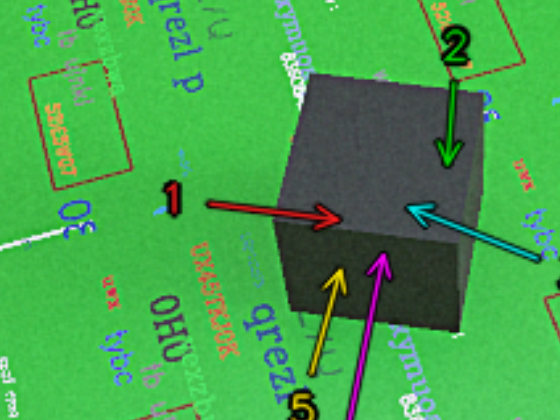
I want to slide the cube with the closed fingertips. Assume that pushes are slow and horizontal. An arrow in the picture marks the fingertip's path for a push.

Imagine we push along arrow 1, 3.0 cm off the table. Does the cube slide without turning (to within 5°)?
No
